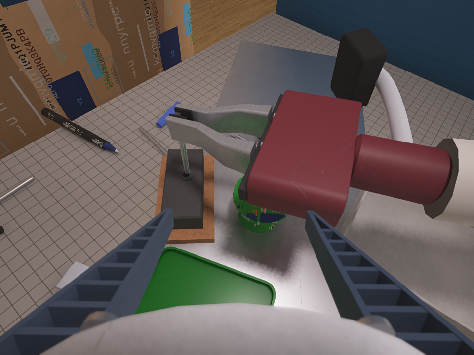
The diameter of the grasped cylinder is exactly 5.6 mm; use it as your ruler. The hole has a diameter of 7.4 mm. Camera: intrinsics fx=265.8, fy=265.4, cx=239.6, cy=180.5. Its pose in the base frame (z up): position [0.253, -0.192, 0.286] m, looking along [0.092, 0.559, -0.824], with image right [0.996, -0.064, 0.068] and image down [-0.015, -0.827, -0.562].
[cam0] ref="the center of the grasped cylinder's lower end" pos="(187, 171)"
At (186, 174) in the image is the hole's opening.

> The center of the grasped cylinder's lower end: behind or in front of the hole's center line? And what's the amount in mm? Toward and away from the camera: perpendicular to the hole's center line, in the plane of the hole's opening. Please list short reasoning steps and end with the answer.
Tip at (187, 171), hole at (186, 174)
Gap along the axis ≈ 11.9 mm
Pushed straight in, it lands at (188, 178)
Its miss has a component of 4.2 px toward the viewer
Scale that way ≈ 0.73 px/mm
Offset = 4.2 / 0.73 = 5.8 mm
Final answer: 5.8 mm in front
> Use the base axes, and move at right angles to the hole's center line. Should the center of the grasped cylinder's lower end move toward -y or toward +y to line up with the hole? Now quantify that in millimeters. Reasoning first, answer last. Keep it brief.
Move to the right ≈ -1.4 mm, along [0.98, 0.18, 0.00]
Move away from the viewer ≈ 5.7 mm, along [-0.18, 0.98, 0.00]
y: -1.4 × 0.18 + 5.7 × 0.98 = 5.3 mm
Final answer: 5.3 mm +y
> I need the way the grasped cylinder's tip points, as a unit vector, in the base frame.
[0.03, -0.13, -0.99]
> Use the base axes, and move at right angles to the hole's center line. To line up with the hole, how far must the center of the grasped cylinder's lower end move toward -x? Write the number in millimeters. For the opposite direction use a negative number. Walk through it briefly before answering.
Move to the right ≈ -1.4 mm, along [0.98, 0.18, 0.00]
Move away from the viewer ≈ 5.7 mm, along [-0.18, 0.98, 0.00]
x: -1.4 × 0.98 + 5.7 × -0.18 = -2.4 mm
Final answer: 2.4
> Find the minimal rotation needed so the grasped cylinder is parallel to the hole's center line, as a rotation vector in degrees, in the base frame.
[7, 2, 0]
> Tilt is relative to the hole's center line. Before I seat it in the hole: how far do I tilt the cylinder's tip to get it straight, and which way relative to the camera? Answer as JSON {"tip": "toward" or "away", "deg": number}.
{"tip": "away", "deg": 8}
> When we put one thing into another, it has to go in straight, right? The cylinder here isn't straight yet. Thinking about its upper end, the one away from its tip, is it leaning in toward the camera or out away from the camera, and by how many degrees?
Out away from the camera, 8 degrees.
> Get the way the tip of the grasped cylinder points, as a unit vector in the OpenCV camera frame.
[-0.03, 0.66, 0.75]
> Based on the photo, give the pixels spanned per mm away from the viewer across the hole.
0.7
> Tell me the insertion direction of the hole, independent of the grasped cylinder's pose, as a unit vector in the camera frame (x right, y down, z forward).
[-0.07, 0.56, 0.82]
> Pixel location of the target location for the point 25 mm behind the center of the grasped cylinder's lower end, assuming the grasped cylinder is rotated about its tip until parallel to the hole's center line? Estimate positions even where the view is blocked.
(184, 156)
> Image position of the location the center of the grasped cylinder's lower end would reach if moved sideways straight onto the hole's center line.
(185, 167)
